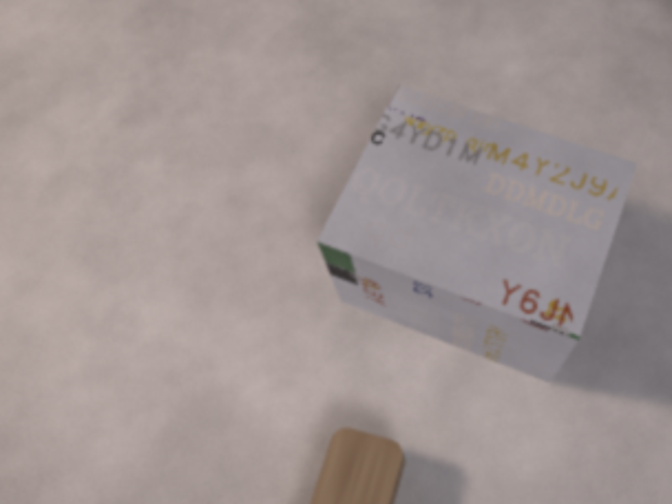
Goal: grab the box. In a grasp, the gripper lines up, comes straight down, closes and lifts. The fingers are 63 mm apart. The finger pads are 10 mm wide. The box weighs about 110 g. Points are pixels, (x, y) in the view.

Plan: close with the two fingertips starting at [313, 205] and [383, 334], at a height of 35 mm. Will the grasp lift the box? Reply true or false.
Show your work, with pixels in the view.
Way in: clear.
The fingers overlap it by 28 mm from their tips.
They meet a corner or a slope.
That's too steep for friction to hold.
Answer: false
